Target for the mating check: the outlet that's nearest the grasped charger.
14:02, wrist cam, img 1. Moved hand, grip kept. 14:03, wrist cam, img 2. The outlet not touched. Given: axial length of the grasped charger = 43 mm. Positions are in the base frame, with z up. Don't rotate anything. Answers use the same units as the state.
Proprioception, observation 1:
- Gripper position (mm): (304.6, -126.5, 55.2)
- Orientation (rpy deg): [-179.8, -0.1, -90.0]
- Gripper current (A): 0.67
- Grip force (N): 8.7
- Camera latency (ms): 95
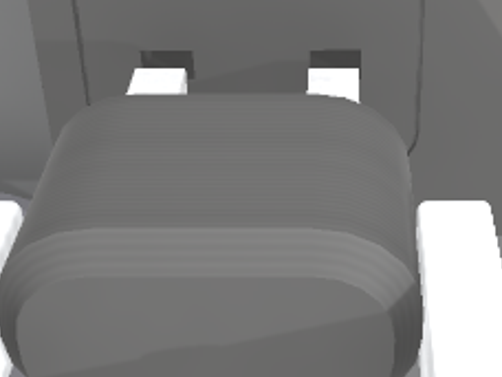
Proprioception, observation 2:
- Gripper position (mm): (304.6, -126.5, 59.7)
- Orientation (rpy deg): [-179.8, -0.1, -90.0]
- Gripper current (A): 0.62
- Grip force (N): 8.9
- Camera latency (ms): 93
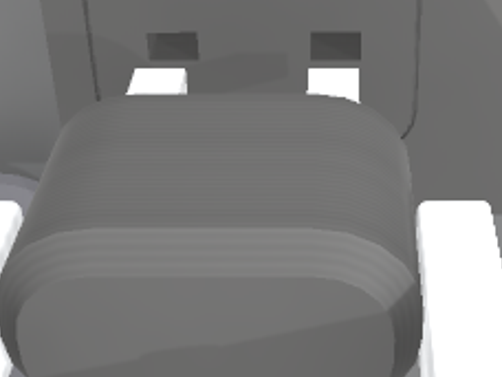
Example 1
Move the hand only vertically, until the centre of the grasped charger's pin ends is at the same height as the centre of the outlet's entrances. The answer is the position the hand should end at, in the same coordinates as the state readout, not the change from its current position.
(304.6, -126.5, 52.0)
